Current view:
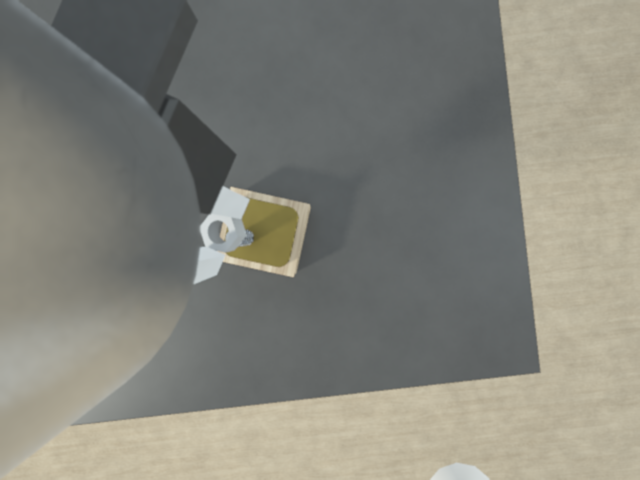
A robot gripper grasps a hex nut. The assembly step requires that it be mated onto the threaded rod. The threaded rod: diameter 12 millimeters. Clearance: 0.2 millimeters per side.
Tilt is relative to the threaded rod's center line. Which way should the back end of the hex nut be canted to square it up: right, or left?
It should be canted right.

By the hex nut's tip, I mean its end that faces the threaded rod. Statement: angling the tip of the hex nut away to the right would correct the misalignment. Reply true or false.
false

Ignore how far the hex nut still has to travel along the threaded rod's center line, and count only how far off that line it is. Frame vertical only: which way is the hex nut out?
Toward the top

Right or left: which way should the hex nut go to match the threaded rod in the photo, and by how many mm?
Left, 6 mm
